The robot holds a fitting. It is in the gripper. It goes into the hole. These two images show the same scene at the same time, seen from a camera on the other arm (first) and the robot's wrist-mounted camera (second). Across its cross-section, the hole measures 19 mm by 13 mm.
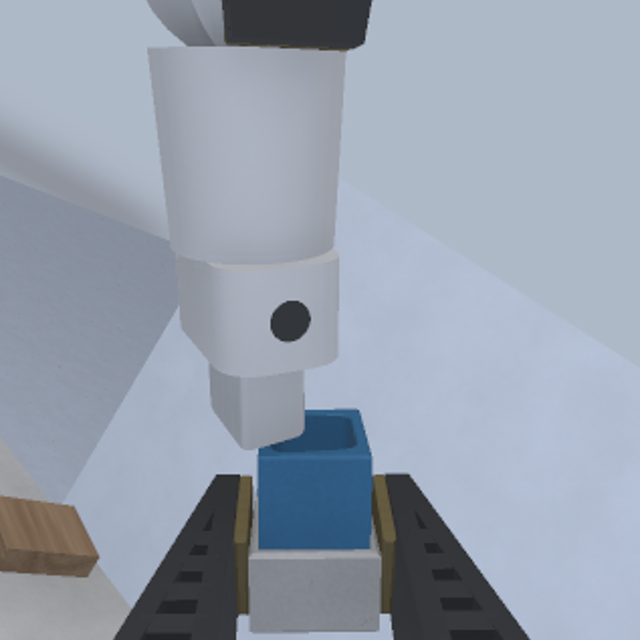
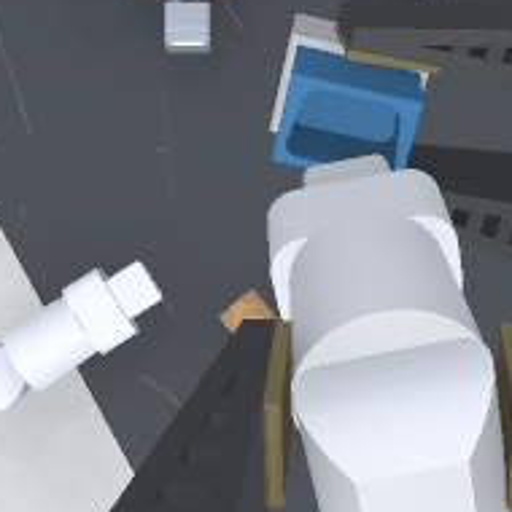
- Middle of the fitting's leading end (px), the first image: (257, 422)
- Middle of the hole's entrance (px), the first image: (313, 430)
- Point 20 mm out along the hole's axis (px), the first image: (313, 306)
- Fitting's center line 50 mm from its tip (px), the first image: (248, 79)
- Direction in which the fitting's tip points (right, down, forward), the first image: [0.00, 0.92, 0.38]
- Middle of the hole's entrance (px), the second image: (346, 133)
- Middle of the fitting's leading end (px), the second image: (348, 186)
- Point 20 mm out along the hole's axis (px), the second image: (342, 186)
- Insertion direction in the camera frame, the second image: [0.01, -0.43, 0.90]
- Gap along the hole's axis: 2 mm
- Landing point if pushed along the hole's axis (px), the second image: (348, 180)
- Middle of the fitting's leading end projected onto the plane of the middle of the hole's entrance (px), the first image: (258, 436)
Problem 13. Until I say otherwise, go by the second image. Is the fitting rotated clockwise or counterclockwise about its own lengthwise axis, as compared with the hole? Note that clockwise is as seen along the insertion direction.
Counterclockwise
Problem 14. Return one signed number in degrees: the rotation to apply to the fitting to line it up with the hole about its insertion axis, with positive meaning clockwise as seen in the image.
22
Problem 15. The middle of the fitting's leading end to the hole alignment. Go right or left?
Left
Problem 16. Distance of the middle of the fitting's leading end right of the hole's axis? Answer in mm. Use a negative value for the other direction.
1
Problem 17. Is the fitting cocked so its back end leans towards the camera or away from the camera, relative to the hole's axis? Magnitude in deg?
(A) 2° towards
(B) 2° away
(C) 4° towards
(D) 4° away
B
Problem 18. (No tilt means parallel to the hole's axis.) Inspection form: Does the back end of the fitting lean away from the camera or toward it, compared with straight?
The back end leans 2° away from the camera.
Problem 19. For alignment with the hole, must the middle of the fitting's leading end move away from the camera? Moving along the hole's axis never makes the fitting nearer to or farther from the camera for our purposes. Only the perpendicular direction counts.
No
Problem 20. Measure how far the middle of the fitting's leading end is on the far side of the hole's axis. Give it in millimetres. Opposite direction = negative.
9
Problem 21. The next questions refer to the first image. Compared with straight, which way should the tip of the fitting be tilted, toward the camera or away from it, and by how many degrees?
Toward the camera, 8°
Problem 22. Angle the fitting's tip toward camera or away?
toward
